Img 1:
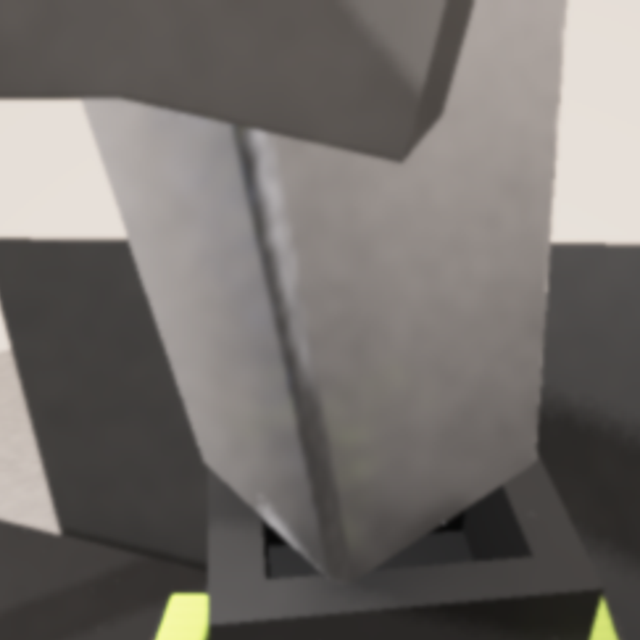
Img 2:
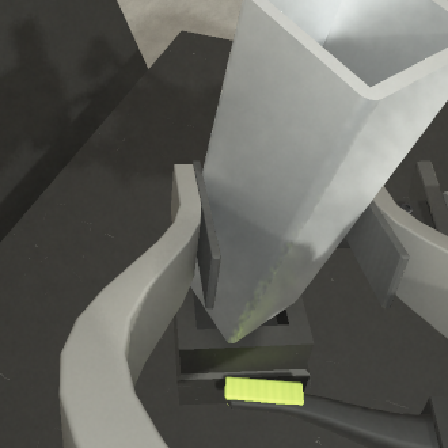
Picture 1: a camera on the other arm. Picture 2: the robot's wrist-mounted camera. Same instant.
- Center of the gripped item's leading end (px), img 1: [365, 455]
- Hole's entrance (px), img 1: [382, 489]
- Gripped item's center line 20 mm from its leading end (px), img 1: [343, 303]
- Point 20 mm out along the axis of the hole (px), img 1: [384, 336]
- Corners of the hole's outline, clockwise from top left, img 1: [255, 432], [474, 418], [533, 556], [265, 579]
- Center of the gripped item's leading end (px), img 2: [237, 282]
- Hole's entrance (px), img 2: [235, 283]
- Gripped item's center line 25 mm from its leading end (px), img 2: [252, 251]
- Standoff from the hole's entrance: 5 mm
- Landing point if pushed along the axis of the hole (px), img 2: [237, 289]
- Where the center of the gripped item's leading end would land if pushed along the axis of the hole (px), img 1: [365, 491]

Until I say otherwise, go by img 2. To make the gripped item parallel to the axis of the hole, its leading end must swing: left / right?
Right

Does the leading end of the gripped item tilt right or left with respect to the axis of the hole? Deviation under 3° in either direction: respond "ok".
Left

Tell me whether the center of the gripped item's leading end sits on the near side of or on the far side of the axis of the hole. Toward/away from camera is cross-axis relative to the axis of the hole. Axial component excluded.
Near side

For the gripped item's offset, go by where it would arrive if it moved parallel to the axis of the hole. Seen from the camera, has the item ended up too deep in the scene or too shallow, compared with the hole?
Too shallow

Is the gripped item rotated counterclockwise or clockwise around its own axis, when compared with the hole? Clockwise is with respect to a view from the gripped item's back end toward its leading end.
Counterclockwise

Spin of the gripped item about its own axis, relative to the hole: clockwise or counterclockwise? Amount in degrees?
30° counterclockwise

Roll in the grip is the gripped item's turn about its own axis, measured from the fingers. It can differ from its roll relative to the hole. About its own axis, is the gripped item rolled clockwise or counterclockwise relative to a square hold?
Counterclockwise

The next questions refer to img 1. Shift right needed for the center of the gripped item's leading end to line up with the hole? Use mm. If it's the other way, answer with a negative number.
2

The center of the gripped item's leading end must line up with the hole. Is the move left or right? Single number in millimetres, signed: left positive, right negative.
-2
